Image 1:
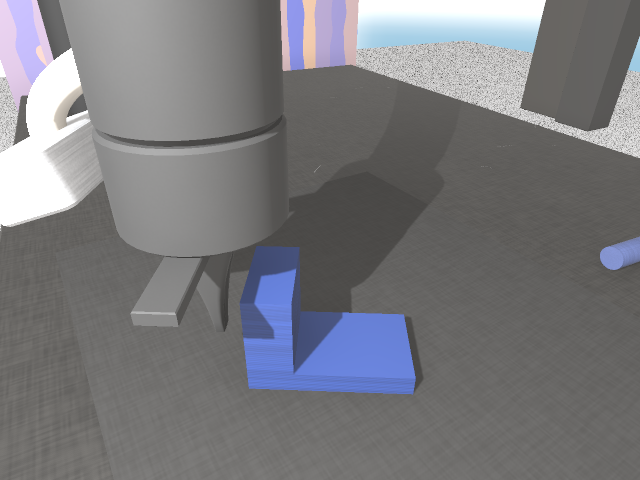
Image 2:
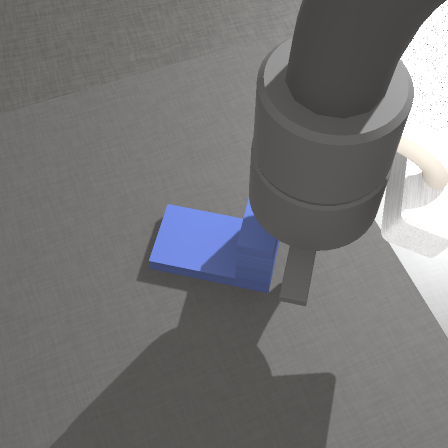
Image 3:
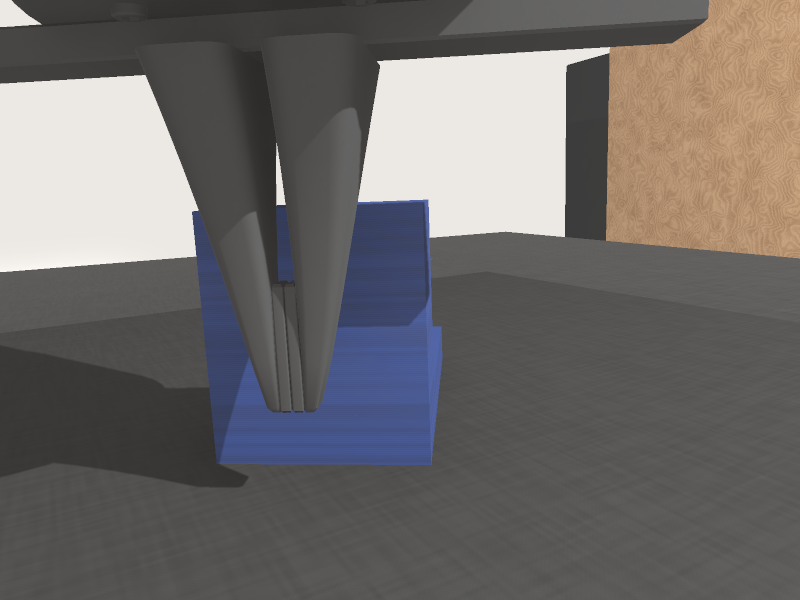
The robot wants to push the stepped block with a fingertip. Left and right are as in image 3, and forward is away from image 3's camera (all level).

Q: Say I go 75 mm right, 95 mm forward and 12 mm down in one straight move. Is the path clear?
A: No
